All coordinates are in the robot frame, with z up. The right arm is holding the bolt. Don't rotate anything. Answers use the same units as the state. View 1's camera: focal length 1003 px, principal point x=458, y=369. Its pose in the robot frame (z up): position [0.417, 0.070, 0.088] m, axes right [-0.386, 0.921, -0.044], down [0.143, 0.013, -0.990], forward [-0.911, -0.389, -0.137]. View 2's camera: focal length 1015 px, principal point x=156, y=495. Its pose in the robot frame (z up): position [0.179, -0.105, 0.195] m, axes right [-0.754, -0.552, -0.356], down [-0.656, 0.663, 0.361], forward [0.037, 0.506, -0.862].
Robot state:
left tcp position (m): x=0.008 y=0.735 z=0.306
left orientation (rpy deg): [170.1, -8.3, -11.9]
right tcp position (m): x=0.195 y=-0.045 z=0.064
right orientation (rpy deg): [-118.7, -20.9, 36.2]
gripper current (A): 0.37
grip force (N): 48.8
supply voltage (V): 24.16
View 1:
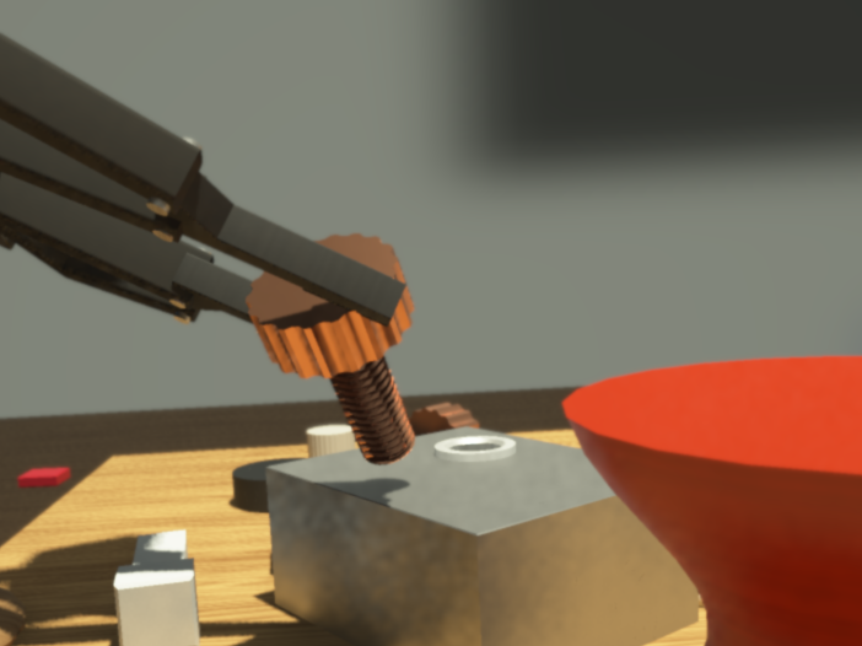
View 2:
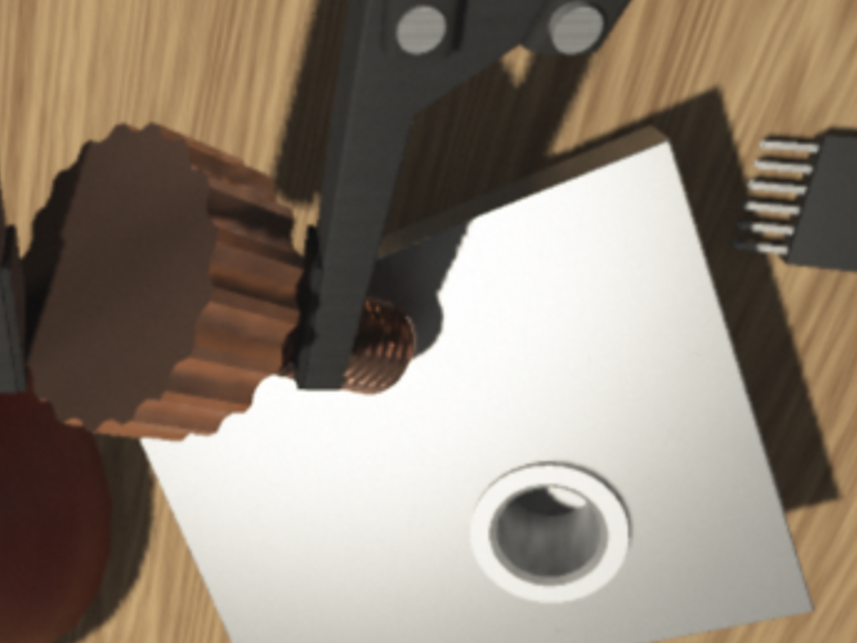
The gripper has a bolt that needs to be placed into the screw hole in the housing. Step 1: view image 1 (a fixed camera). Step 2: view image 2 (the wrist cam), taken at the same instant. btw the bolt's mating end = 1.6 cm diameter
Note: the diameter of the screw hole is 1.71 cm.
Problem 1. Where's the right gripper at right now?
x=0.195 y=-0.045 z=0.064
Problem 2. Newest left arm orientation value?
[170.1, -8.3, -11.9]
